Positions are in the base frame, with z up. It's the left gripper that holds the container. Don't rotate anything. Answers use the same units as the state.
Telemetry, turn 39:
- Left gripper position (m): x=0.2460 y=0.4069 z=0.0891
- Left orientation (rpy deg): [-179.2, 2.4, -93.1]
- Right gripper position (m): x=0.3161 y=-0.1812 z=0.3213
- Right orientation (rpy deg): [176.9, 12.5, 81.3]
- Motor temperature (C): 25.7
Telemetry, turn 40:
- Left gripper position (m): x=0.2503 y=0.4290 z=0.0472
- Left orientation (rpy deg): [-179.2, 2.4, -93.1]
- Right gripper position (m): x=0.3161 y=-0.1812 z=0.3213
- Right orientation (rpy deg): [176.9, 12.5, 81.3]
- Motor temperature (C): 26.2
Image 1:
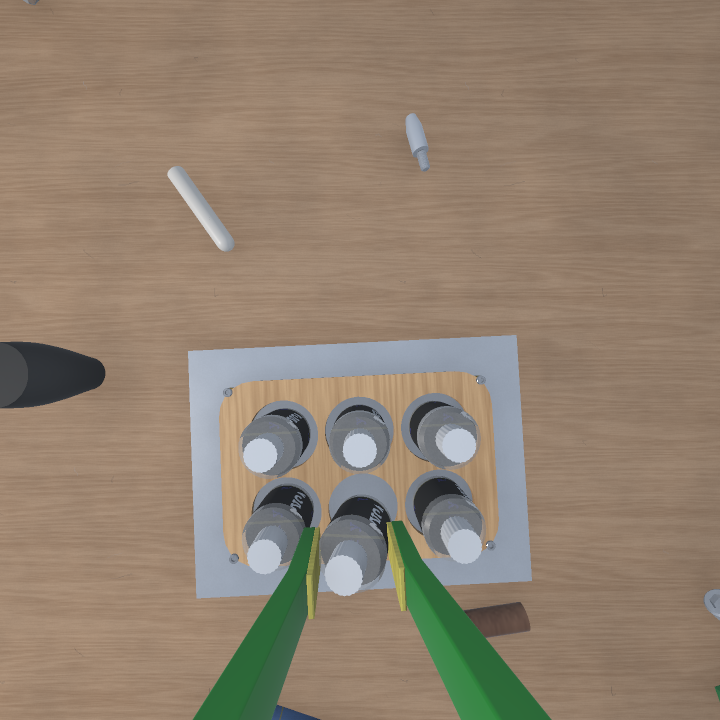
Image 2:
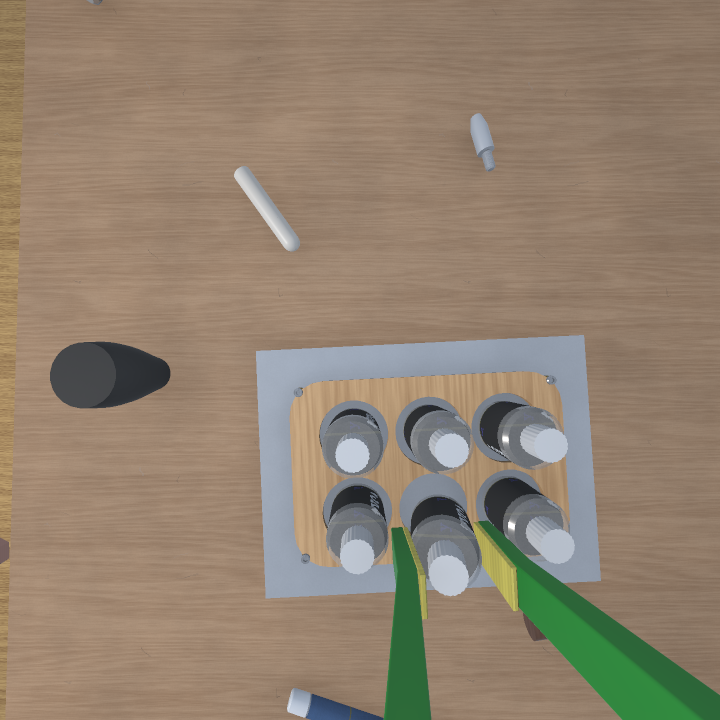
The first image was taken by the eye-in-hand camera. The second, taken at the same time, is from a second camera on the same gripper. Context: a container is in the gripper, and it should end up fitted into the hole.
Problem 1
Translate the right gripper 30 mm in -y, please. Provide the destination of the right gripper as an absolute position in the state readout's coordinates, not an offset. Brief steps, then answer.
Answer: Now at x=0.3161 y=-0.1812 z=0.3213
Move by x=0.0000 y=-0.0300 z=0.0000
x: 0.3161 + 0.0000 = 0.3161
y: -0.1812 - 0.0300 = -0.2112
z: 0.3213 + 0.0000 = 0.3213
=> x=0.3161 y=-0.2112 z=0.3213
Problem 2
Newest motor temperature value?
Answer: 26.2 C
